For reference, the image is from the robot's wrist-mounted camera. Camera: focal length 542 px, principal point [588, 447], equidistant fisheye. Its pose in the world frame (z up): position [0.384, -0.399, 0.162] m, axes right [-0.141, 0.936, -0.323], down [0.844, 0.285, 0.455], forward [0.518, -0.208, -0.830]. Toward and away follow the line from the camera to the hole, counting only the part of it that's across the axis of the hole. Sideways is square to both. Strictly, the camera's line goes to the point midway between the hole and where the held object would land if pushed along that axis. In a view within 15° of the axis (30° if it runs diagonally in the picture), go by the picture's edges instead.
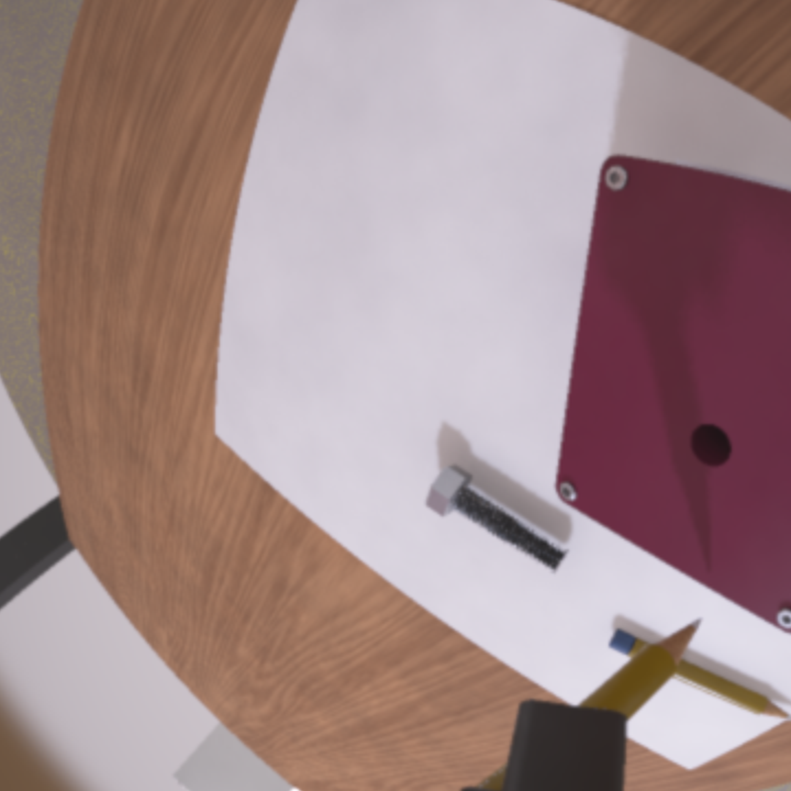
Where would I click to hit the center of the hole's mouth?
[710, 445]

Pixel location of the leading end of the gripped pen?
[701, 619]

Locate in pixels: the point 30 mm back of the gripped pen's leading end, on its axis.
[630, 687]

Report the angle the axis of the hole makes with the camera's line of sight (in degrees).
33°

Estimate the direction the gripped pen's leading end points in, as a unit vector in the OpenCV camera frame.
[0.64, -0.28, 0.71]

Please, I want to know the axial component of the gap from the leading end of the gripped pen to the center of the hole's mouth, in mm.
7 mm

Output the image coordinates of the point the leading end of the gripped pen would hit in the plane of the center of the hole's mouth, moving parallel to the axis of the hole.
[714, 603]

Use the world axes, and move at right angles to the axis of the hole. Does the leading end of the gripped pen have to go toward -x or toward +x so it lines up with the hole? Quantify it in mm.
-x, 42 mm

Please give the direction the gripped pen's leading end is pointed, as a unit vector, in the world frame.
[0.04, 0.37, -0.93]

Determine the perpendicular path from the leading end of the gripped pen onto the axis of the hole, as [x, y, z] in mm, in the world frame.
[-41.9, -13.6, -4.7]

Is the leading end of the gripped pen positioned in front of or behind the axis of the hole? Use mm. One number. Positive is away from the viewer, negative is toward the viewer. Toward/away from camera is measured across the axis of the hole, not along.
+35

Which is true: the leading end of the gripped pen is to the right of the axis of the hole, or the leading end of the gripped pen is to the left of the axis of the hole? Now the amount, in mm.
Right, 27 mm

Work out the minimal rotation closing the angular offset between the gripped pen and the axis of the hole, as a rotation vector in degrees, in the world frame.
[-3, 2, 1]
